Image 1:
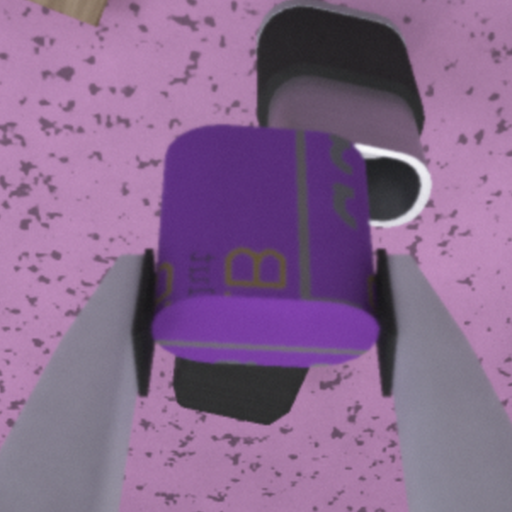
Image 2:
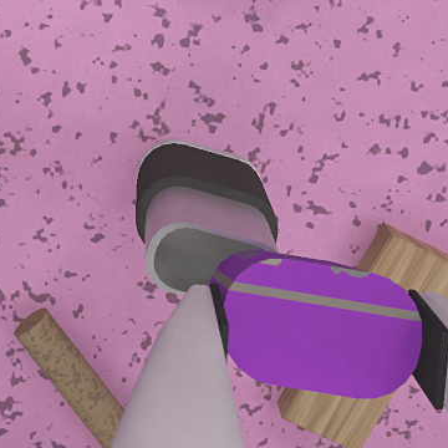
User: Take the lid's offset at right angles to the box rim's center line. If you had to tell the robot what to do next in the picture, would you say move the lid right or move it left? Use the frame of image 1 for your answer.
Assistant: I'd say move it right.
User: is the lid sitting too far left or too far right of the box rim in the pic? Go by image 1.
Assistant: too far left
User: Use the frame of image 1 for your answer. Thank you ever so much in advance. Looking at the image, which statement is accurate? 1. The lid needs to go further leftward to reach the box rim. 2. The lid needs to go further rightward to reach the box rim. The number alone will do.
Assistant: 2
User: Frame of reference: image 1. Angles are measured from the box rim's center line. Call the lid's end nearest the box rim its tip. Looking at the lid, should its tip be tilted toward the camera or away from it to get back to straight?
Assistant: away
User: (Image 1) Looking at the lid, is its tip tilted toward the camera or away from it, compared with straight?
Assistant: toward
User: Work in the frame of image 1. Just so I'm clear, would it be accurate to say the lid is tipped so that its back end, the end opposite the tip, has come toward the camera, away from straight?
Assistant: No
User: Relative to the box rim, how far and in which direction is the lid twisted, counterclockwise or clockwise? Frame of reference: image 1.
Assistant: It's twisted 7° counterclockwise.
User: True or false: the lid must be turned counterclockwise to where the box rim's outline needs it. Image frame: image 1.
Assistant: False
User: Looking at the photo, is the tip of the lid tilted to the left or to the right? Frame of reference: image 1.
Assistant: To the right.
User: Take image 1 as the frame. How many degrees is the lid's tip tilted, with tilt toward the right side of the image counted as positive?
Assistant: 2°
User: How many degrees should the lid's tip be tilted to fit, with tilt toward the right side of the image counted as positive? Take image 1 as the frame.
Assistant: -2°
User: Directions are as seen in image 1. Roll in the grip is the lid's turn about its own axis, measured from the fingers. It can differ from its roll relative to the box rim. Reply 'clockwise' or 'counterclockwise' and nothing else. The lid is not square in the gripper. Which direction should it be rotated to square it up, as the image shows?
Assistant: counterclockwise
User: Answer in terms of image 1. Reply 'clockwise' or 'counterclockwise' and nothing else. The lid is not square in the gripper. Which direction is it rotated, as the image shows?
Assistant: clockwise
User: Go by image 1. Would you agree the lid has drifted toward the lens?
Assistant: Yes
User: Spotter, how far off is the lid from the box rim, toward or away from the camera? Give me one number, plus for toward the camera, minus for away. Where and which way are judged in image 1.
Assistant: +6.8 mm
